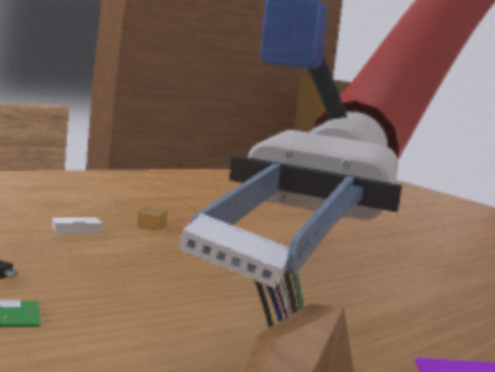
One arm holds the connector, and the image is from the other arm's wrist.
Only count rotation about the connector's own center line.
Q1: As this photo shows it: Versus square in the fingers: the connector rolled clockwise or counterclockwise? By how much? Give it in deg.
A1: 11° clockwise

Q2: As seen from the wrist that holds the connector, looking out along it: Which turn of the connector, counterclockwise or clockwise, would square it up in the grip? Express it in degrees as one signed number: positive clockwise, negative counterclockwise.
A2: 11

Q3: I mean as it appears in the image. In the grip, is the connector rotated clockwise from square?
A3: Yes
